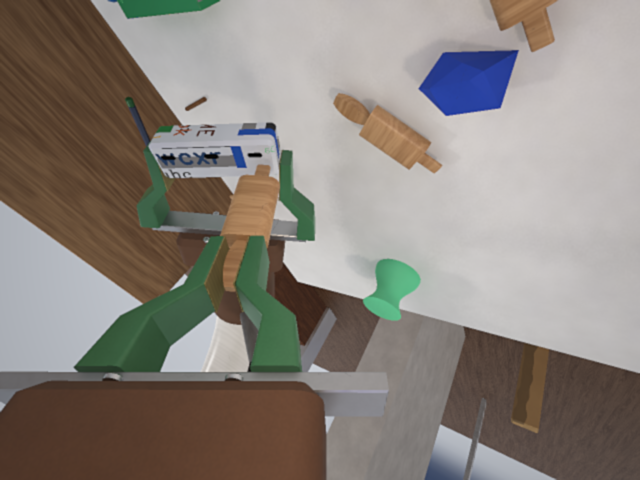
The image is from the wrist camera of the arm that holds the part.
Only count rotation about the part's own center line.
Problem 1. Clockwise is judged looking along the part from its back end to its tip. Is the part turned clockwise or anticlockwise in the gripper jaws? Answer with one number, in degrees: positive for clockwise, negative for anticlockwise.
5

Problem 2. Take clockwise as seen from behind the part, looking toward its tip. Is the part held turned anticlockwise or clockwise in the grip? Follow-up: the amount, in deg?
5° clockwise
